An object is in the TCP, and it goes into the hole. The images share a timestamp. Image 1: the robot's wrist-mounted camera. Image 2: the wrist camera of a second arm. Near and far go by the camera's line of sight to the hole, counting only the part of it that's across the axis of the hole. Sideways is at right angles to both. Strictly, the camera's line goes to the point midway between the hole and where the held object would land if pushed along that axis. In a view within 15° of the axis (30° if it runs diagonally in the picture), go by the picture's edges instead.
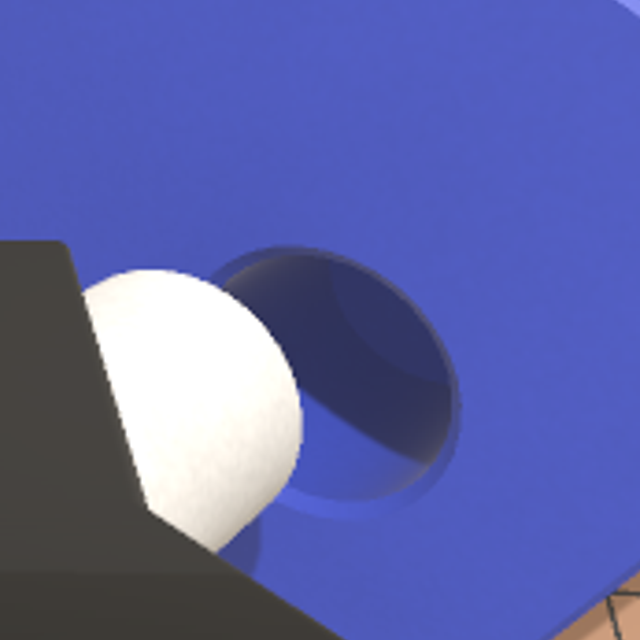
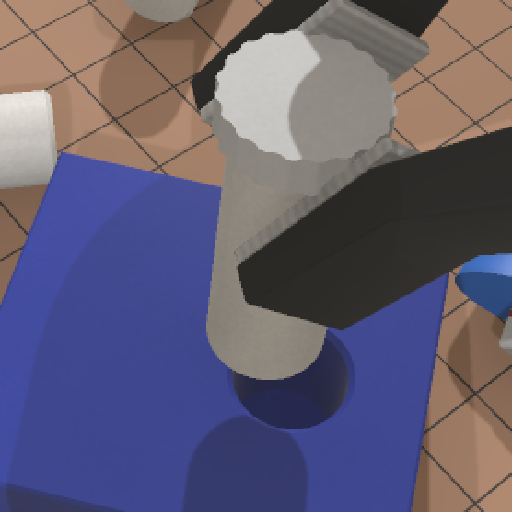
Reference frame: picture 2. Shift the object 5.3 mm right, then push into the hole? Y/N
No. Swing the object's back end 4° towards the camera, pivoting on its leading end. Then make that move, and guide it straight in.
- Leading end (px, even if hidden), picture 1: [176, 396]
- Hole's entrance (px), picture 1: [310, 385]
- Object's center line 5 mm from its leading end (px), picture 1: [140, 421]
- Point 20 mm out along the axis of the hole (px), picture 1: [169, 503]
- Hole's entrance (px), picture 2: [291, 373]
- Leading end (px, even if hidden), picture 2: [264, 332]
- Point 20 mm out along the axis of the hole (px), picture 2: [302, 311]
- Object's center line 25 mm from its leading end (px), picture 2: [281, 236]
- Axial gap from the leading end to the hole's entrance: 11.3 mm
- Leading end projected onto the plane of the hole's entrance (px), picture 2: [259, 366]
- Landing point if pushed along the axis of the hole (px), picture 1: [254, 337]
